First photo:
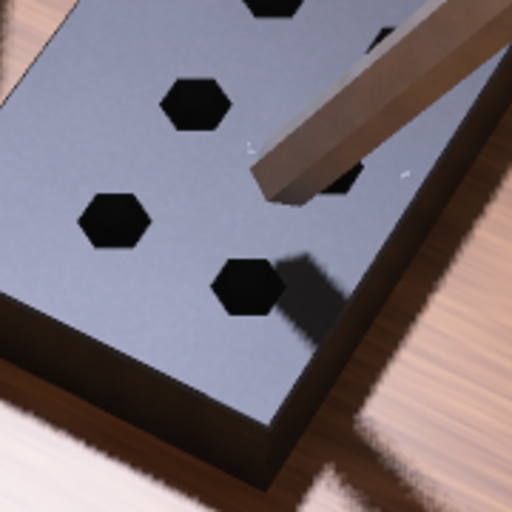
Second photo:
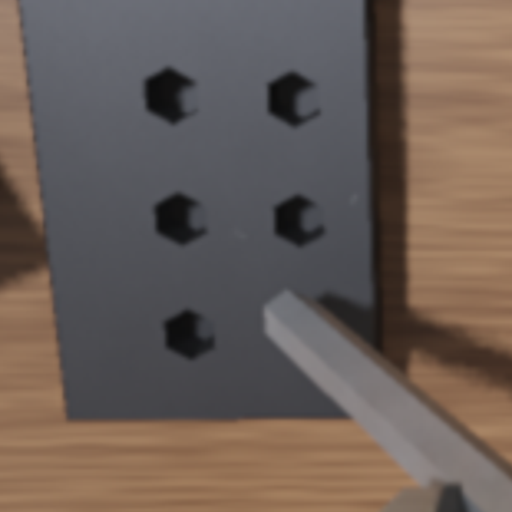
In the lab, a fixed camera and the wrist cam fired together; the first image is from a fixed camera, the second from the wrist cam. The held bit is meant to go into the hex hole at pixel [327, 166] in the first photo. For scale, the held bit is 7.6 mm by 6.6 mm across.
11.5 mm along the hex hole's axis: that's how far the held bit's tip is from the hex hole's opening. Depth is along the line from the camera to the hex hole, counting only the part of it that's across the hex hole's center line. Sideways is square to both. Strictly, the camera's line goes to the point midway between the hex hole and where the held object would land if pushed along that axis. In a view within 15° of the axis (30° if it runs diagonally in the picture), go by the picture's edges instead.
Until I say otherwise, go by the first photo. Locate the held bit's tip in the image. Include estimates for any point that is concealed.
(282, 175)
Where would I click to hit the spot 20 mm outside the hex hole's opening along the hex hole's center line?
(336, 54)
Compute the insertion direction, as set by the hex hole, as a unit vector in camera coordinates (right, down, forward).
[0.00, 0.46, 0.89]
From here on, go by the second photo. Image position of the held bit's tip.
(288, 315)
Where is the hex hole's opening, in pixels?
(299, 221)
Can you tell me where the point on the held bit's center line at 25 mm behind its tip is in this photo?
(352, 372)
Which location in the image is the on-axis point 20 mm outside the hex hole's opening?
(276, 260)
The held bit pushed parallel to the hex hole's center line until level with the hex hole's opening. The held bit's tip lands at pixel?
(300, 289)
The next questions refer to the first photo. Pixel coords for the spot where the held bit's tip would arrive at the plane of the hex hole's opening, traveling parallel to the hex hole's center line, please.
(278, 236)
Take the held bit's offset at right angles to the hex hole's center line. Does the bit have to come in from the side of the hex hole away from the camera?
No
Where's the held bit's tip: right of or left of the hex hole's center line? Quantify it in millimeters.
4.6 mm left
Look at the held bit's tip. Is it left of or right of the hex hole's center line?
Left
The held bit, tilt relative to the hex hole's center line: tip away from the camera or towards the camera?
Away
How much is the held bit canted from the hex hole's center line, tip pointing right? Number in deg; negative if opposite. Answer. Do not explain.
-23
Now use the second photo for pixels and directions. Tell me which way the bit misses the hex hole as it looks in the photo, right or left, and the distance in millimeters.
Right, 4.5 millimeters
